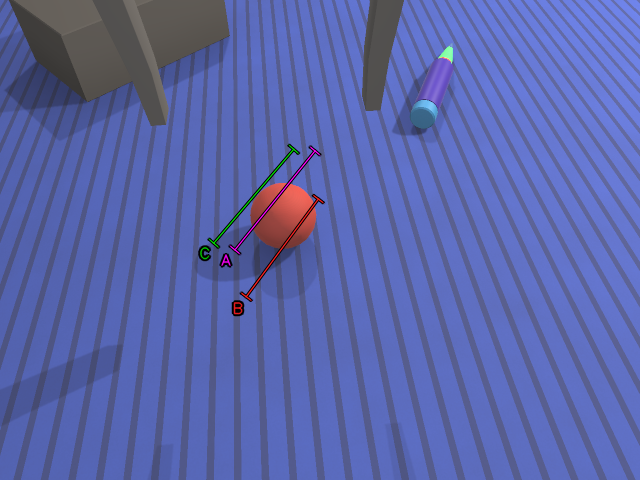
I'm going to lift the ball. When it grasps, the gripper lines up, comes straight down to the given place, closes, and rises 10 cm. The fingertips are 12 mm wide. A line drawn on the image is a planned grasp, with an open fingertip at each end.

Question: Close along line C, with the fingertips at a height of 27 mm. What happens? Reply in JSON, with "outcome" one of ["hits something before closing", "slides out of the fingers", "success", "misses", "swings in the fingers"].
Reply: {"outcome": "slides out of the fingers"}
